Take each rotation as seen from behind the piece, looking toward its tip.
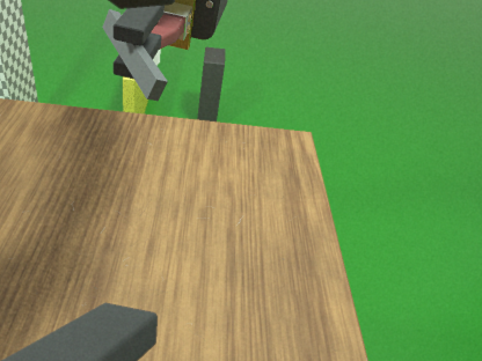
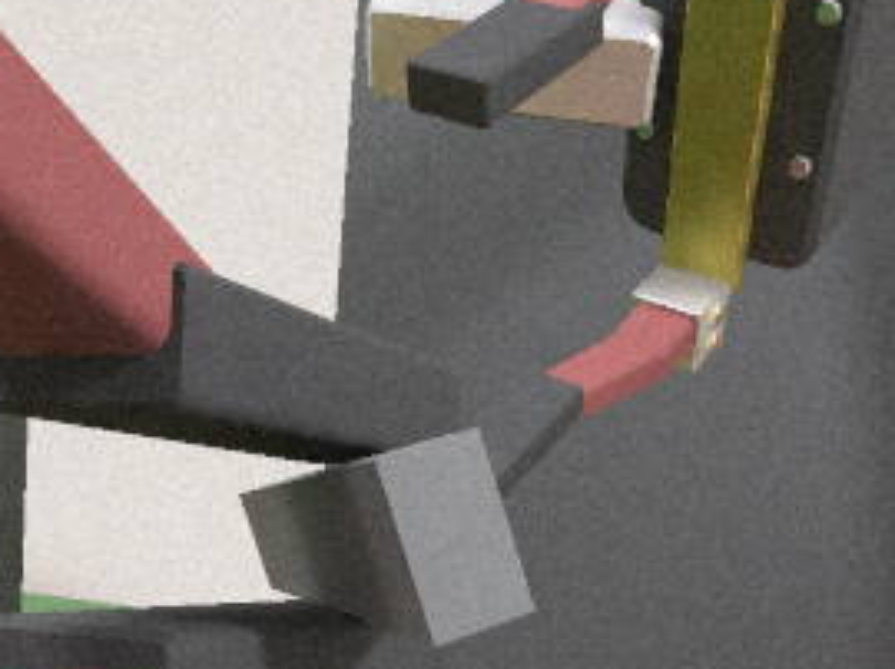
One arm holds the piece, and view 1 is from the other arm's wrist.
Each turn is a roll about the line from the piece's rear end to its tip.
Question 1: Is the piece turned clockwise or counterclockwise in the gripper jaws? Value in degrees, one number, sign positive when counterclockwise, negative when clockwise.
21
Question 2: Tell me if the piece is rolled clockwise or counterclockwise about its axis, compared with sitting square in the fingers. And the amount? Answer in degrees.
Counterclockwise, 21°
